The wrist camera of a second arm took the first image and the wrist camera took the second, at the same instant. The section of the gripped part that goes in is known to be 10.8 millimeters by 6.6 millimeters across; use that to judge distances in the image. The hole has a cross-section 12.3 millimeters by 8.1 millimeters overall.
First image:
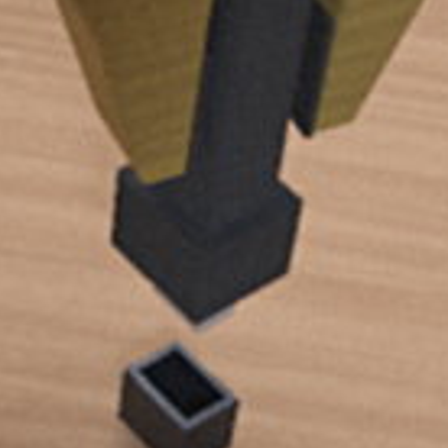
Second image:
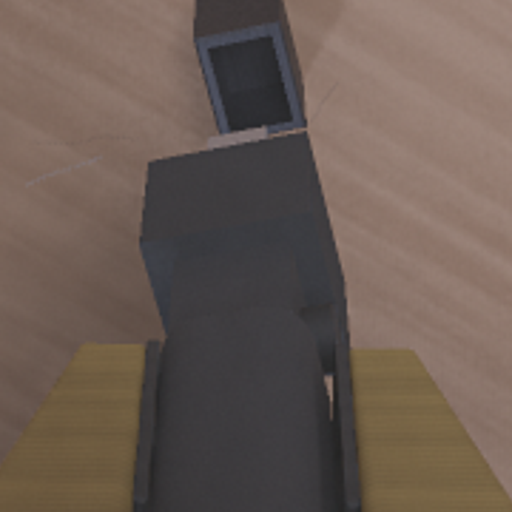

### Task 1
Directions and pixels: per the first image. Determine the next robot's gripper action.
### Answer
It's lined up and straight, so push it straight in.
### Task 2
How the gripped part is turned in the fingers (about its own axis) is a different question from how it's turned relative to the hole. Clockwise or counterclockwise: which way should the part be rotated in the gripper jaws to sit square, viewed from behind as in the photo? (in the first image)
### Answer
Clockwise
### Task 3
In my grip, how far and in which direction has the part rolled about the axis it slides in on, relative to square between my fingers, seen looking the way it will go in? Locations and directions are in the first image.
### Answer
13° counterclockwise
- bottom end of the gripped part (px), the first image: (191, 304)
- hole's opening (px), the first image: (181, 384)
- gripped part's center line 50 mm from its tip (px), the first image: (229, 48)
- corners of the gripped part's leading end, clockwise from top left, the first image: (153, 291), (186, 273), (231, 316), (197, 335)
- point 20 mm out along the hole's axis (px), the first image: (195, 300)
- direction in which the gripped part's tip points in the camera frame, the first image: [0.02, 0.62, 0.78]
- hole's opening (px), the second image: (250, 85)
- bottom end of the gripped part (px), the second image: (247, 170)
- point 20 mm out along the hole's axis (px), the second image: (252, 172)
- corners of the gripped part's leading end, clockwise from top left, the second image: (210, 137), (264, 126), (284, 203), (231, 213)
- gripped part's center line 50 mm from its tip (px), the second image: (246, 489)
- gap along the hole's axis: 19.4 mm
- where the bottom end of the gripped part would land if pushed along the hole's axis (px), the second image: (246, 86)
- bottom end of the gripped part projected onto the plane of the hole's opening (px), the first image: (178, 385)
